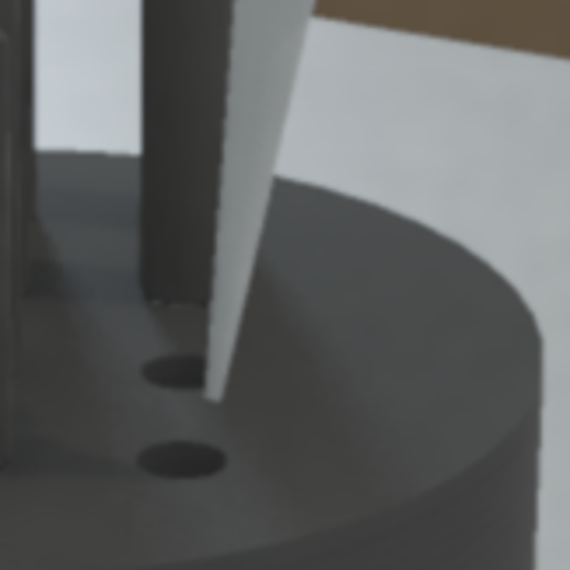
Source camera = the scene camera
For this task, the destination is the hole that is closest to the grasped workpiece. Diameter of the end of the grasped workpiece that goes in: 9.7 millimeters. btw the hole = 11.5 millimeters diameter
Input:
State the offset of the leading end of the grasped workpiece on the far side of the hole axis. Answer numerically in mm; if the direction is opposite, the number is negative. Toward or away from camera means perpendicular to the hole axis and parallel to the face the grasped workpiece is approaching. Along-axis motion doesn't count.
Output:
-6
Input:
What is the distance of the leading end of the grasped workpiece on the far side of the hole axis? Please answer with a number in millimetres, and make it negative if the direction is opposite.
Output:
-6
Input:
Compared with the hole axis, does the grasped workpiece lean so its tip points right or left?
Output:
Left
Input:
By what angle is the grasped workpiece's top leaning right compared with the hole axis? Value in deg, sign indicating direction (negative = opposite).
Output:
7.8
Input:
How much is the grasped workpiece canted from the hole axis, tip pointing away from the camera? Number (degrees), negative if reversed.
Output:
-4.7
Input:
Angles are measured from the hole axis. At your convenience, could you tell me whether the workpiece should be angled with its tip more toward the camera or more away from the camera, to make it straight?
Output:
Away
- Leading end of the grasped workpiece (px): [213, 397]
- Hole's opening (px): [182, 460]
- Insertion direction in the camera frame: [0.01, 0.93, 0.38]
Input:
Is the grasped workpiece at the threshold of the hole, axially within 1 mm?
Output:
No
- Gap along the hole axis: 11 mm
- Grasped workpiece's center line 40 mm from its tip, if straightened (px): [216, 89]
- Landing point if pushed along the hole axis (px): [212, 480]
